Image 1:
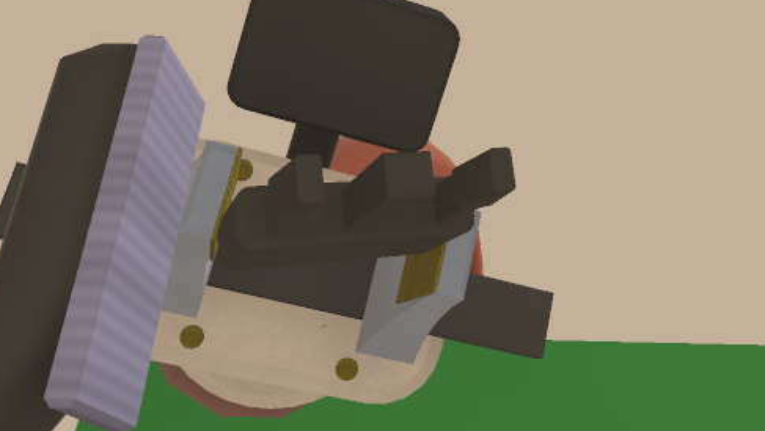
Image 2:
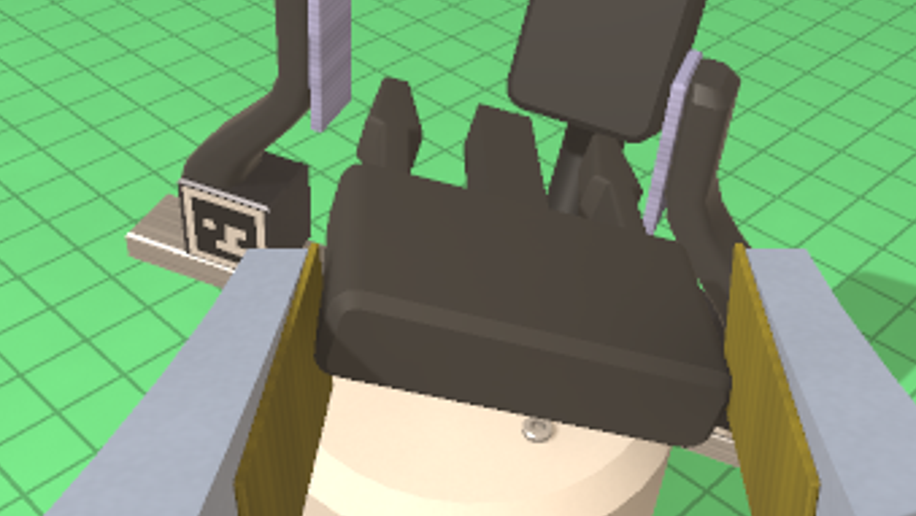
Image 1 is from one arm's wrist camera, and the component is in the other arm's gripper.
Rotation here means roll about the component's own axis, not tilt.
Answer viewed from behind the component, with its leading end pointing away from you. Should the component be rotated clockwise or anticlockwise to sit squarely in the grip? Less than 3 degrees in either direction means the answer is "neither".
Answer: anticlockwise
